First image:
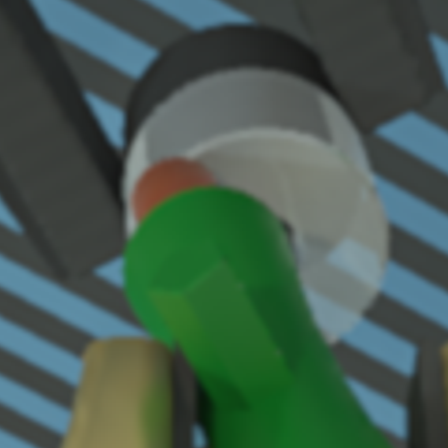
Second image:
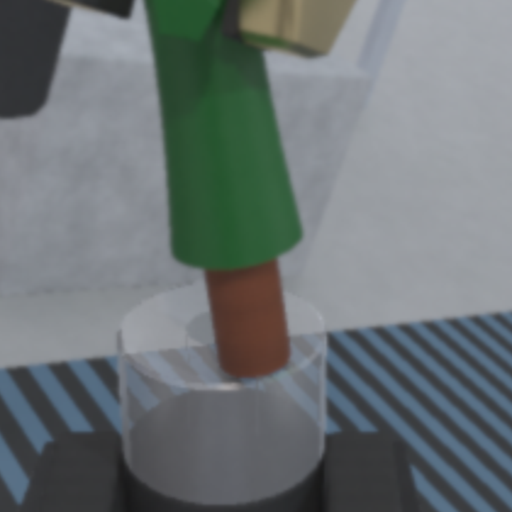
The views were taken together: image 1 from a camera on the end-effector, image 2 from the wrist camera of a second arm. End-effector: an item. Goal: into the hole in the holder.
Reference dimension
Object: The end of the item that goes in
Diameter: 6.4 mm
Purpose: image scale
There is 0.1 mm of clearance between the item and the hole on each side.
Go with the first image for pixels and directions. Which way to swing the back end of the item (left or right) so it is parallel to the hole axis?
left
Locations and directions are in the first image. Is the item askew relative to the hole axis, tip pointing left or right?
left
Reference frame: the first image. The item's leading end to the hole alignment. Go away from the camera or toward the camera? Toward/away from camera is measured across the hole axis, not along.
away
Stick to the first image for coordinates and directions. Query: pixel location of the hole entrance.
(260, 255)
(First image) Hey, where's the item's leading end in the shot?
(174, 197)
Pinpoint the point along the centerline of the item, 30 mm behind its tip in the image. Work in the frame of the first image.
(272, 405)
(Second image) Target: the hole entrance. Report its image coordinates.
(222, 327)
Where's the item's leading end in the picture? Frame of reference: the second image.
(255, 359)
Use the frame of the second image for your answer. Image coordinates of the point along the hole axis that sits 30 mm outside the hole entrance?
(216, 18)
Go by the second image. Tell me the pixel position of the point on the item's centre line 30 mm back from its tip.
(204, 26)
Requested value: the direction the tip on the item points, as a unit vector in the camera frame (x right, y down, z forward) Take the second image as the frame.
[0.13, 0.94, 0.30]
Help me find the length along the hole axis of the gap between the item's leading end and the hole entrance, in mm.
1.4 mm
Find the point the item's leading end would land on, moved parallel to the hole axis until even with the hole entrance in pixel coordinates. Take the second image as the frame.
(255, 374)
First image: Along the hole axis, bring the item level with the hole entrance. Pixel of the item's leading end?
(173, 189)
